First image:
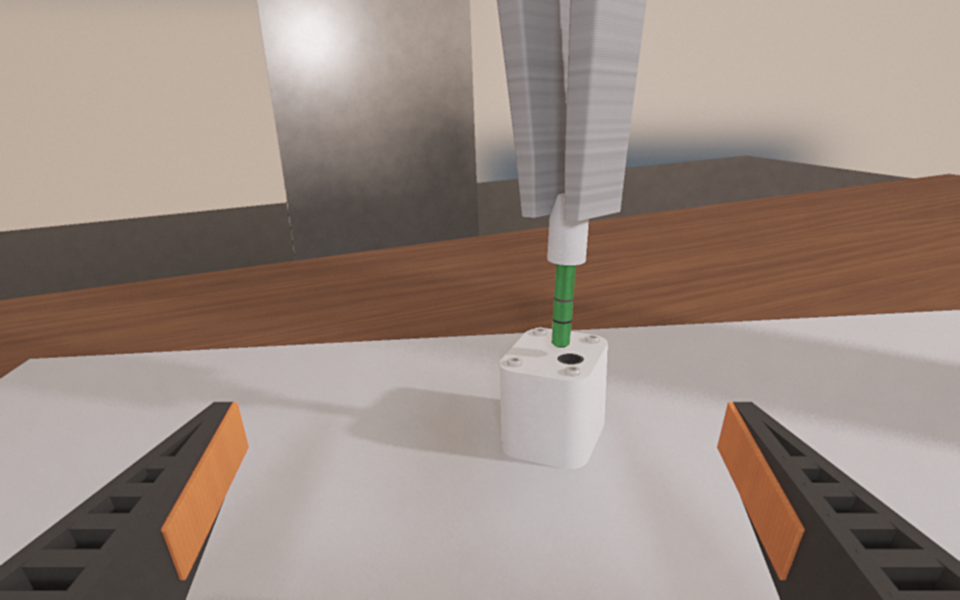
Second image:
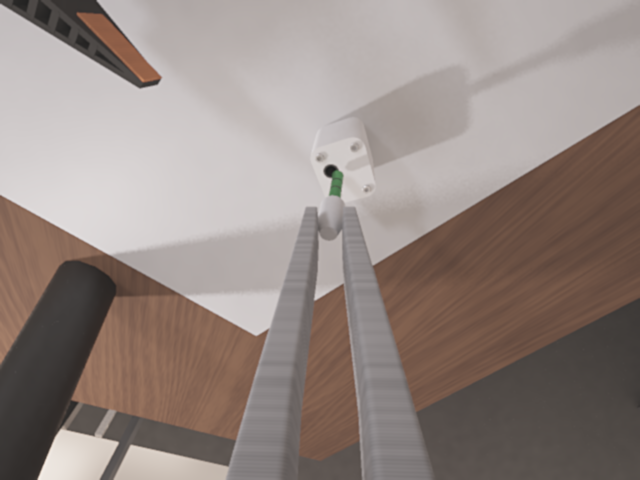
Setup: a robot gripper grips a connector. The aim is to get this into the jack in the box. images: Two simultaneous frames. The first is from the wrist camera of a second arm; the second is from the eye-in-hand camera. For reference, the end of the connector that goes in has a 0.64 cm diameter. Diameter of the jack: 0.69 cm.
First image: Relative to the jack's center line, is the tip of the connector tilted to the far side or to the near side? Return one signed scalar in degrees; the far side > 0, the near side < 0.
-1

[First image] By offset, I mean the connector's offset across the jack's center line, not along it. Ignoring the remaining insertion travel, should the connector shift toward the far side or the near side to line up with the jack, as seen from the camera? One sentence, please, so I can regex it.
It should shift toward the near side.

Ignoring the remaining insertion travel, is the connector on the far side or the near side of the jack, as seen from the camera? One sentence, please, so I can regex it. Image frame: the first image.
It is on the far side.

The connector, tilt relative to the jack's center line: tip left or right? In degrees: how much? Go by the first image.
Left, 3 degrees

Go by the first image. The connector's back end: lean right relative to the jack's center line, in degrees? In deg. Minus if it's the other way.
3
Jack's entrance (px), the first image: (570,358)
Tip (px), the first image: (560,345)
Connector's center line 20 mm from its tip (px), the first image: (564,289)
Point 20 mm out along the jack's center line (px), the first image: (571,302)
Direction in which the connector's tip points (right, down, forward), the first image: [-0.02, 0.94, 0.35]
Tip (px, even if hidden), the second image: (338,174)
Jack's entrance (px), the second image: (331,171)
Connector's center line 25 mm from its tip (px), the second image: (334,200)
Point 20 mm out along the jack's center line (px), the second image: (328,189)
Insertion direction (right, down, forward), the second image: [0.09, -0.64, 0.76]
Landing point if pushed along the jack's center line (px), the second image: (338,171)
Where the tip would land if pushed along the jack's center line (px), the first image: (560,355)

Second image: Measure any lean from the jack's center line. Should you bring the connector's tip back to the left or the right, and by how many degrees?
The left, 2°

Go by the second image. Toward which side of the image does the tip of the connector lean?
Right
